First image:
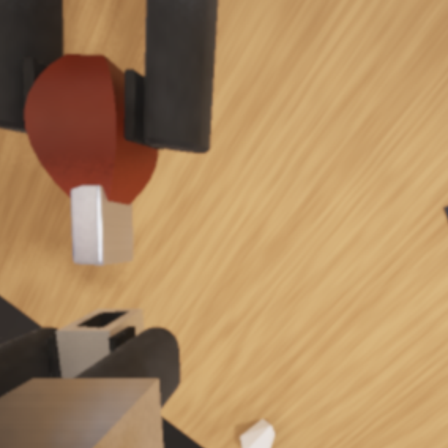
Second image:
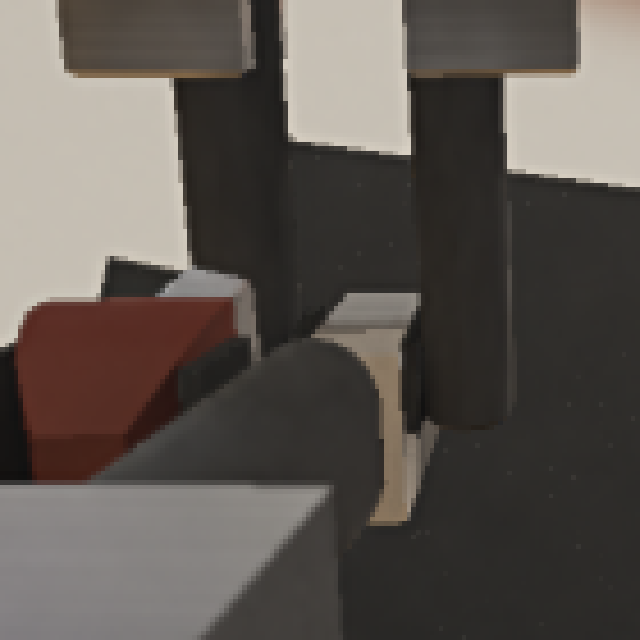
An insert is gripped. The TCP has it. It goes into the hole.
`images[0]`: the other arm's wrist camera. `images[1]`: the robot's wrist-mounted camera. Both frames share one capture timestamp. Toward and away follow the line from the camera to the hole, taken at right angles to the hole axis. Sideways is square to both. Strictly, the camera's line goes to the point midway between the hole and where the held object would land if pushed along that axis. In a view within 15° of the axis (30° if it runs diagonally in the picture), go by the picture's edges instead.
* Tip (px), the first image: [103, 262]
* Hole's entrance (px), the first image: [103, 318]
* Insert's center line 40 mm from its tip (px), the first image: [98, 86]
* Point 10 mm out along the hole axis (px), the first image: [99, 285]
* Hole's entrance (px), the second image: [351, 440]
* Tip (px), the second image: [226, 338]
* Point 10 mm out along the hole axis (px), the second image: [338, 463]
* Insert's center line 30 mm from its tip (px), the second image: [142, 432]
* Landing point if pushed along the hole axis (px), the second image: [263, 305]
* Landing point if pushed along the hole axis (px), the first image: [111, 339]
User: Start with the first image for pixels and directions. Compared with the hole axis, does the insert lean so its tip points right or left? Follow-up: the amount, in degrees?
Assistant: Left, 3.7°
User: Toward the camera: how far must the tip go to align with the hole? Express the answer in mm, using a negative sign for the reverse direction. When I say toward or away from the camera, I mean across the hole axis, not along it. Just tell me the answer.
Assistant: -22.5
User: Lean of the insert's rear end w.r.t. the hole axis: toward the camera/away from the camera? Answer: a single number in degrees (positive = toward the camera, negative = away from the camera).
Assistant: -3.7
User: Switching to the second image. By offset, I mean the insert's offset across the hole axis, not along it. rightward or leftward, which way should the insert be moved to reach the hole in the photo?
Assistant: rightward
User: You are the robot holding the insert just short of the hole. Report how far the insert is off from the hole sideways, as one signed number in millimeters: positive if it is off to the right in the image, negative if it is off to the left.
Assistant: -10.8 mm
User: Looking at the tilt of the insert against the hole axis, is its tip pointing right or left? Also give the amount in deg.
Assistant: Right, 1.9°
